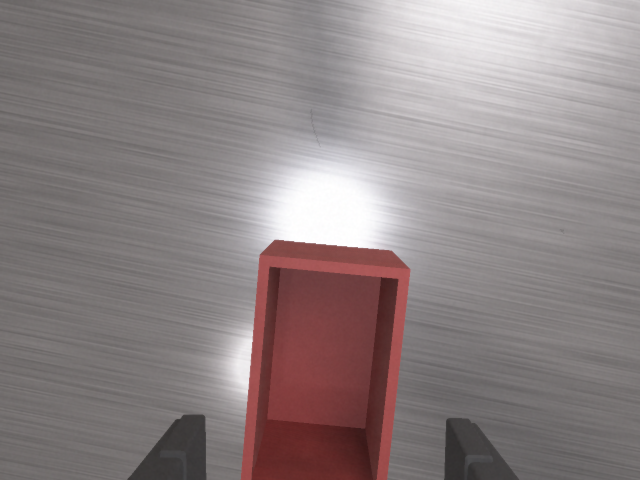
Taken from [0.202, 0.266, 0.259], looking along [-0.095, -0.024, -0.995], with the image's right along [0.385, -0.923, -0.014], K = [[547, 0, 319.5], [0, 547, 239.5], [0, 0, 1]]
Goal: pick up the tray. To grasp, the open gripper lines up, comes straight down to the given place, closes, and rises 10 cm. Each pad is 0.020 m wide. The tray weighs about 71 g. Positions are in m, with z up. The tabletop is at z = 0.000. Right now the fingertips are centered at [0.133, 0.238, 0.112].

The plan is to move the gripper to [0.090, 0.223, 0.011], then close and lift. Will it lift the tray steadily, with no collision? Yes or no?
Yes

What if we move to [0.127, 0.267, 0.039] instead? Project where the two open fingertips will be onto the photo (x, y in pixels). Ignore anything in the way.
[175, 353] and [336, 355]

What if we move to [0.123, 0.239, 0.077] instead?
[216, 430] and [409, 432]

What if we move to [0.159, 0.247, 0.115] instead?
[207, 362] and [455, 365]

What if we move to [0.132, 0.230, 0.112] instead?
[233, 466] and [471, 469]
